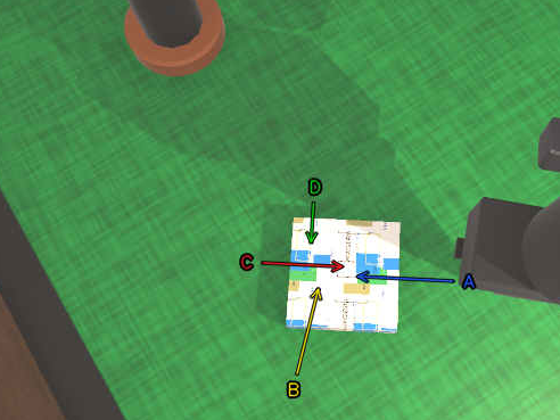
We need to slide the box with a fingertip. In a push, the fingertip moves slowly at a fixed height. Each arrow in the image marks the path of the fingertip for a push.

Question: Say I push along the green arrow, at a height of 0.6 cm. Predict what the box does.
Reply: It slides, and turns counterclockwise by about 15° (seen from above).
